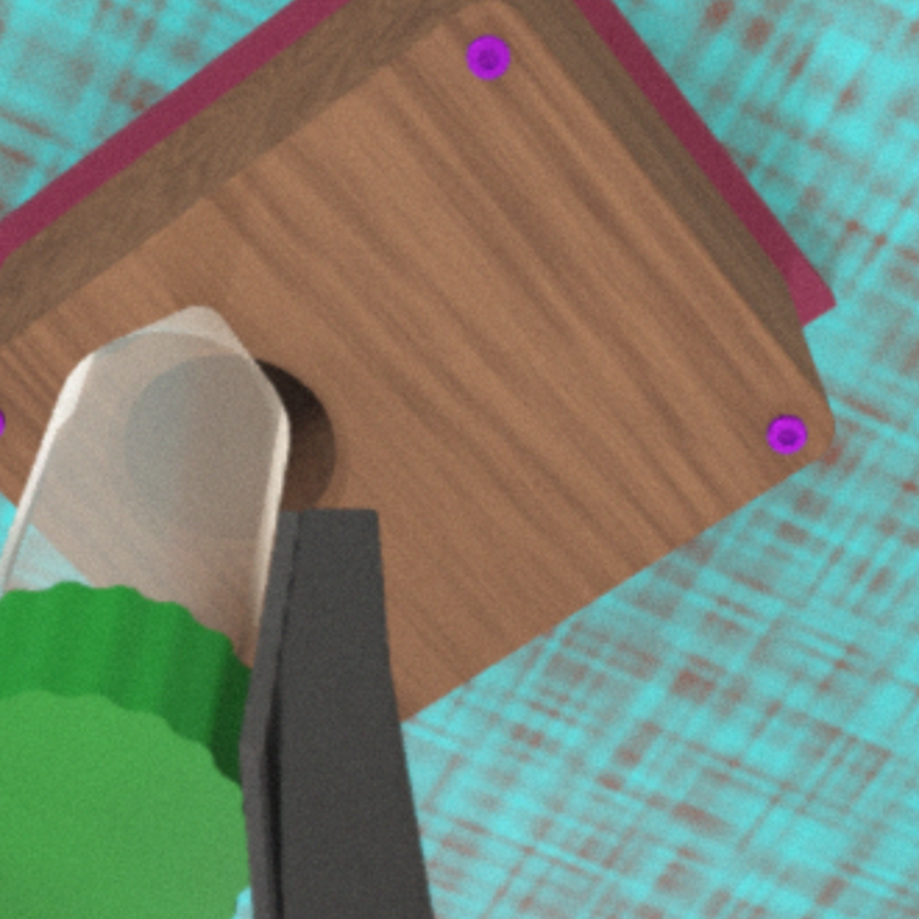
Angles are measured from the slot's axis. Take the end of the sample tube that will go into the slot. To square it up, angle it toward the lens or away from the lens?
Away from the lens
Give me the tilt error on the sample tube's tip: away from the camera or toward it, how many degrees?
Toward the camera, 4°
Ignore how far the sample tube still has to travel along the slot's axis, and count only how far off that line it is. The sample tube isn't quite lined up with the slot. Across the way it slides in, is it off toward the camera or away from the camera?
toward
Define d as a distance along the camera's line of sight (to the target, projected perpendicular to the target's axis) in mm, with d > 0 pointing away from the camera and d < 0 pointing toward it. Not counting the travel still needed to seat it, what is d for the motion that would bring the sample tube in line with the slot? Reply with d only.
16.1
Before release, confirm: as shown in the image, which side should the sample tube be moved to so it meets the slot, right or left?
Right
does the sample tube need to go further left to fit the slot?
no
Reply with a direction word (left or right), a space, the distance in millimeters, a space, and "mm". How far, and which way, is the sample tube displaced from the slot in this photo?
left 6.1 mm
